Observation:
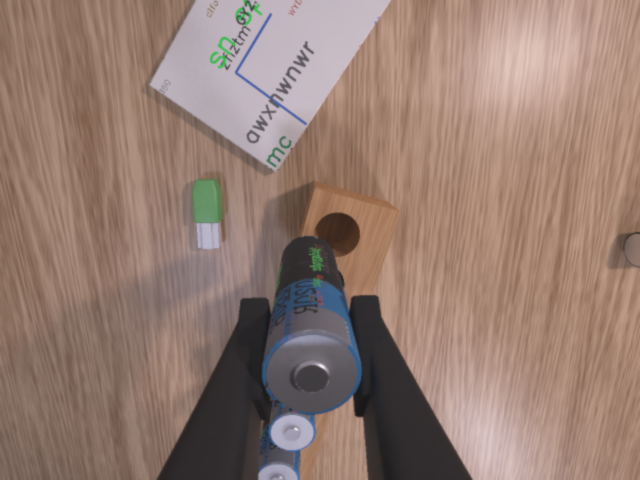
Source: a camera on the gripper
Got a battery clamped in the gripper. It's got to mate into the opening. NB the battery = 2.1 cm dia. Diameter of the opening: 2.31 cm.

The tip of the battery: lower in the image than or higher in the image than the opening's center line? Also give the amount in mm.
0.4 mm higher
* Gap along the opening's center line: 41.2 mm
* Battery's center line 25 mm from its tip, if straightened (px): (308, 285)
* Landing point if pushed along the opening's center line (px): (308, 234)
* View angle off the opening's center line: 15°
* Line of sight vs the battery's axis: 20°
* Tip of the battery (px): (308, 260)
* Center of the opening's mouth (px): (337, 235)
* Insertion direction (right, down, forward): [-0.03, -0.26, 0.96]
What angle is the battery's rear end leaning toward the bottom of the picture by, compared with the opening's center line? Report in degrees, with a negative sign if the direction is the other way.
1
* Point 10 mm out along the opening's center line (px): (338, 240)
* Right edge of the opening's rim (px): (360, 234)
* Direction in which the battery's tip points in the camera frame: [-0.04, -0.29, 0.96]
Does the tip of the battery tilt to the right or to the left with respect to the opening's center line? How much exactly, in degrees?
0°
